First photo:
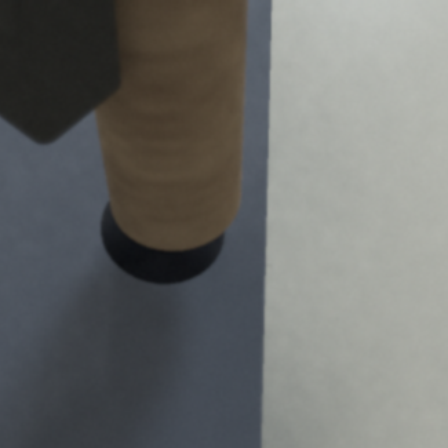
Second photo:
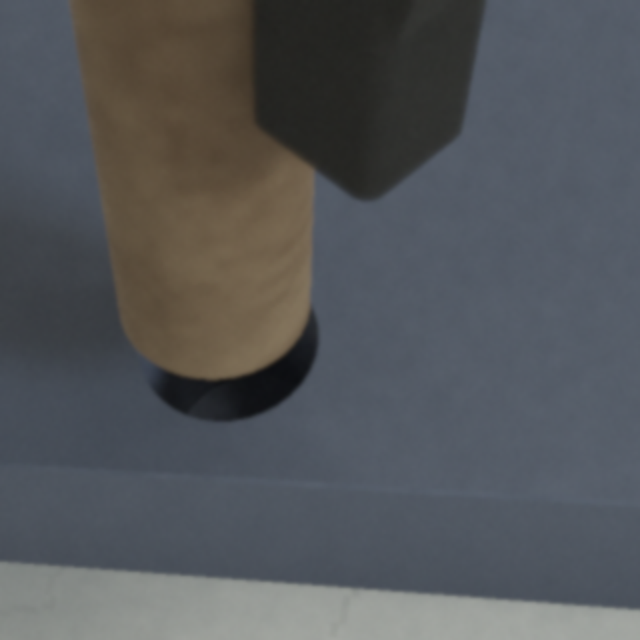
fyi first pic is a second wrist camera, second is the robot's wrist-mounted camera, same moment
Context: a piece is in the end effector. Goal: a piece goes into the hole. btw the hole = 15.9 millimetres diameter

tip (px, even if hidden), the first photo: [175, 206]
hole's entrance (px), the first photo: [162, 228]
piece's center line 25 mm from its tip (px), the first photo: [165, 50]
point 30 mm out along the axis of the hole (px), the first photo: [185, 71]
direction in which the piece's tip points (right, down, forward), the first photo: [0.09, 0.48, 0.87]
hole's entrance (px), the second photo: [227, 340]
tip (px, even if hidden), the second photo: [215, 316]
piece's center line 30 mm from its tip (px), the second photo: [196, 18]
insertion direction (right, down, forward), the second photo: [0.16, 0.41, 0.90]
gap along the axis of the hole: 6 mm
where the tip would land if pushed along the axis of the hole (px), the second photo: [224, 352]
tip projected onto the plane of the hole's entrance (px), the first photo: [171, 230]
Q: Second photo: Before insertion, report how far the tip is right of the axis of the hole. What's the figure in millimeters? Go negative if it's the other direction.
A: -1
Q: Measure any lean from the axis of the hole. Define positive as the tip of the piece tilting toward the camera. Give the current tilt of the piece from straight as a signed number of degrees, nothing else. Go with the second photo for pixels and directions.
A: 6
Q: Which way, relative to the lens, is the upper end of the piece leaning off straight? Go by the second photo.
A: Away from the lens
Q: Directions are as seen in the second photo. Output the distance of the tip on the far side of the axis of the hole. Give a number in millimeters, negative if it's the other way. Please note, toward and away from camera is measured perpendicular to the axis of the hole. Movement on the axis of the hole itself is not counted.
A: -1
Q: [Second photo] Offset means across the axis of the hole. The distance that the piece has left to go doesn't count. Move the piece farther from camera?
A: Yes
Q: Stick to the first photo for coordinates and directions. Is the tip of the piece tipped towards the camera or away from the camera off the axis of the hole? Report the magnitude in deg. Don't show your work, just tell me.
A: towards, 4°
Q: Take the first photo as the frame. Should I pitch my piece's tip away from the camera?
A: Yes.
